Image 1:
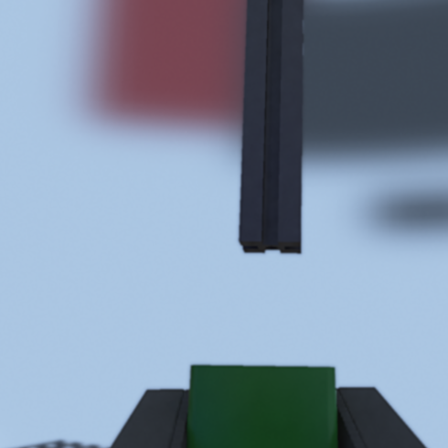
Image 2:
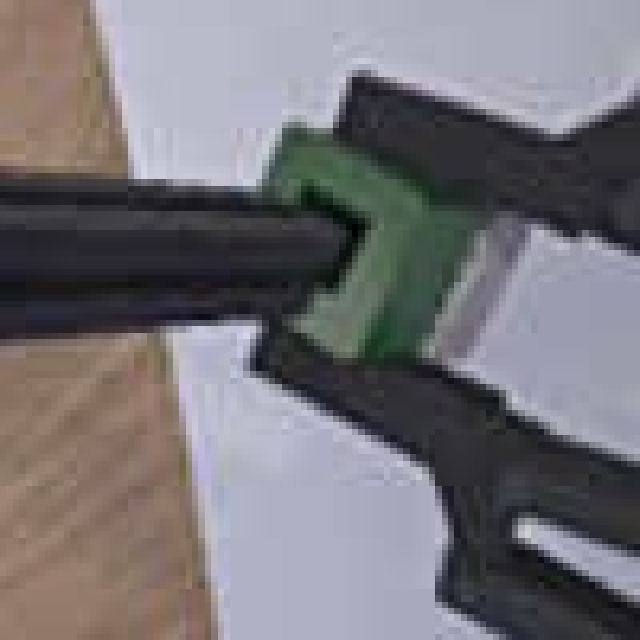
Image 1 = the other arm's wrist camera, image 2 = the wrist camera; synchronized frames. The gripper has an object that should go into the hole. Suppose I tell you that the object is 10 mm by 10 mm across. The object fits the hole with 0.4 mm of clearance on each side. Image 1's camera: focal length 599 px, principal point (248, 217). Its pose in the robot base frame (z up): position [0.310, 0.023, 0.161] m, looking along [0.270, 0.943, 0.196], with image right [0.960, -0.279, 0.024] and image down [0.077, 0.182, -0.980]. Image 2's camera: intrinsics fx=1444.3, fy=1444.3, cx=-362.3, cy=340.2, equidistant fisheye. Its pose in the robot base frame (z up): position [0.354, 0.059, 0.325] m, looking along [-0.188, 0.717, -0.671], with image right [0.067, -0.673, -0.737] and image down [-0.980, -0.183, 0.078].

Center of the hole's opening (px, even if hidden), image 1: (264, 371)
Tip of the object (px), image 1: (271, 247)
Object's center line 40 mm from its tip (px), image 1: (275, 33)
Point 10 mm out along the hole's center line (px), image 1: (264, 311)
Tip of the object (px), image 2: (291, 253)
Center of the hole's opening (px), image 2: (320, 238)
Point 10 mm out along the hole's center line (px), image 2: (281, 236)
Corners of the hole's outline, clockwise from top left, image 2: (304, 179), (373, 220), (335, 299), (269, 256)
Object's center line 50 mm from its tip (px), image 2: (36, 253)
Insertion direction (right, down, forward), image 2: [0.81, -0.02, 0.58]
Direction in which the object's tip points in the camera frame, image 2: [0.77, -0.05, 0.64]
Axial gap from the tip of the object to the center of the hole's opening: 1.9 cm
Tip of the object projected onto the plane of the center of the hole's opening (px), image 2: (367, 257)
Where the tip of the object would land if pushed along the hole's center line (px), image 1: (270, 367)
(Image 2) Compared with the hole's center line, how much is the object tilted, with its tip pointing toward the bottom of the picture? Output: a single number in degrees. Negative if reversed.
-1
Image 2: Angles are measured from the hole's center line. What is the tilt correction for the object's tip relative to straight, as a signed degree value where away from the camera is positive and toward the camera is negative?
-4°
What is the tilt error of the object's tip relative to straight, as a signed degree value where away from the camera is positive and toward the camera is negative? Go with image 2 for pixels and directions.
+4°
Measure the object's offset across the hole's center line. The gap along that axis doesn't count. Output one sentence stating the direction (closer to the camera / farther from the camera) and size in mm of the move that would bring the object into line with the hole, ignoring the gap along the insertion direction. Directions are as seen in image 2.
Move it 7 mm farther from the camera.
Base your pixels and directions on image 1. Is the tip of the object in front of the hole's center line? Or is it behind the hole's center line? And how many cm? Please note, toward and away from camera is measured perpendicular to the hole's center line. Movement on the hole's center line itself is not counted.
In front, 0.7 cm
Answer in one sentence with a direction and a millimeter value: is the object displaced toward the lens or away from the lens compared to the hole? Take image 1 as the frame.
It is displaced 7 mm toward the lens.
